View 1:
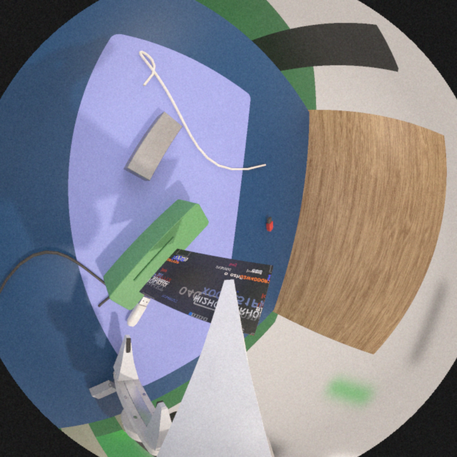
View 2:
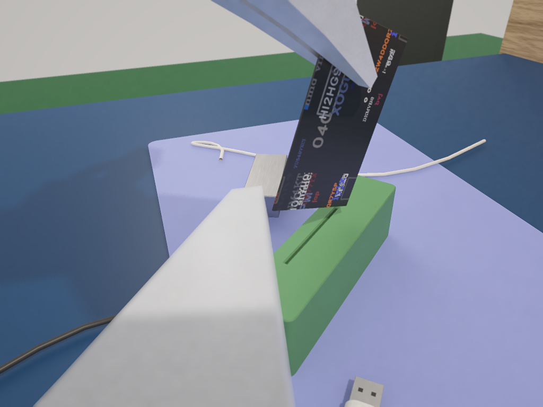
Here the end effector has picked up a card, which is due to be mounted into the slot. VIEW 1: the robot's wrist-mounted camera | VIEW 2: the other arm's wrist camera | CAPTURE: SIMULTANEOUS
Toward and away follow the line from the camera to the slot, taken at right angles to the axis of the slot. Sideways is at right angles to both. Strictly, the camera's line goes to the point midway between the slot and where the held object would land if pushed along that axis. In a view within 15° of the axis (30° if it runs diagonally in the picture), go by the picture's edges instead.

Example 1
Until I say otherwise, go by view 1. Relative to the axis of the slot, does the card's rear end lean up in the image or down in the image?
Up
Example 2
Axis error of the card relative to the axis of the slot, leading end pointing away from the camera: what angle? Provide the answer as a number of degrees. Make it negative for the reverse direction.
-7
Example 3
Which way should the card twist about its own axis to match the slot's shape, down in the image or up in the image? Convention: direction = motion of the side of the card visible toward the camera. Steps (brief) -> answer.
Across its leading end, its midline runs from (140, 290) to (176, 249)
Matched to the slot, that would run from (145, 295) to (173, 243)
So it's rolled about 17° up in the image
=> Down
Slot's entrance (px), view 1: (153, 258)
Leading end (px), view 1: (159, 268)
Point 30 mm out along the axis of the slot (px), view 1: (169, 274)
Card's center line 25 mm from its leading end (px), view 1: (183, 276)
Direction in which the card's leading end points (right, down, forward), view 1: [-0.93, -0.10, 0.36]
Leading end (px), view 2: (312, 208)
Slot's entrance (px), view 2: (313, 232)
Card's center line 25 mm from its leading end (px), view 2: (328, 159)
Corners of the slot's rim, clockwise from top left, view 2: (335, 207), (337, 208), (288, 262), (285, 261)
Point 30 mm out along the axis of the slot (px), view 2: (315, 181)
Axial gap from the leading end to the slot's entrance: 16.1 mm
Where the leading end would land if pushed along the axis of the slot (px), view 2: (311, 234)
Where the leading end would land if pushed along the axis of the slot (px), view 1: (151, 260)
